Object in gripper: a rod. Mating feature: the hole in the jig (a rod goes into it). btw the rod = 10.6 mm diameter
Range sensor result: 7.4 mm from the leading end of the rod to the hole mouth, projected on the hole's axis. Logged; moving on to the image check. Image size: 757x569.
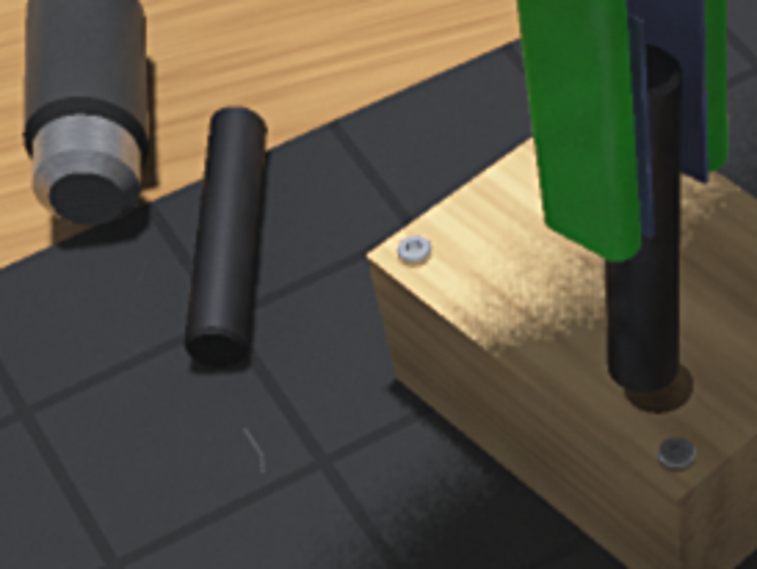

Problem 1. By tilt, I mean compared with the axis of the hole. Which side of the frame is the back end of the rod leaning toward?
Right
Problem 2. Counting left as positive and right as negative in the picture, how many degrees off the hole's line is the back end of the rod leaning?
-2°
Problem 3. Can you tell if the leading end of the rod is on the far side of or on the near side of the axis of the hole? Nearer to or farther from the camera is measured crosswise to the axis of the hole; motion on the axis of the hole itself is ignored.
near side
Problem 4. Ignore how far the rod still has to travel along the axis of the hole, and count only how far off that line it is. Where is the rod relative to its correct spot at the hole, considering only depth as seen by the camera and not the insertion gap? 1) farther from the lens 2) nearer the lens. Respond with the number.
2
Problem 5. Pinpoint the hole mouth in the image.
x=658, y=385
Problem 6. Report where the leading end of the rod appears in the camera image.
x=643, y=369
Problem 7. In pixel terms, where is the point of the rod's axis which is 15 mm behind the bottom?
x=642, y=296
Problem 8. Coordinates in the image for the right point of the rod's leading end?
x=673, y=368
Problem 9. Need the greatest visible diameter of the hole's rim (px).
71
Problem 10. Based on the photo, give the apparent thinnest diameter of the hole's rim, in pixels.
55
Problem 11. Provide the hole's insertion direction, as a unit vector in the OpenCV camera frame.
[0.02, 0.53, 0.85]
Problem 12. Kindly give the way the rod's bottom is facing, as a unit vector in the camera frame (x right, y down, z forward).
[-0.02, 0.57, 0.82]
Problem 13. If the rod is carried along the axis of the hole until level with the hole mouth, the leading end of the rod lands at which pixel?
x=645, y=401
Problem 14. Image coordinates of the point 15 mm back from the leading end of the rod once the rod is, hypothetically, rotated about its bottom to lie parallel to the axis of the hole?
x=638, y=300
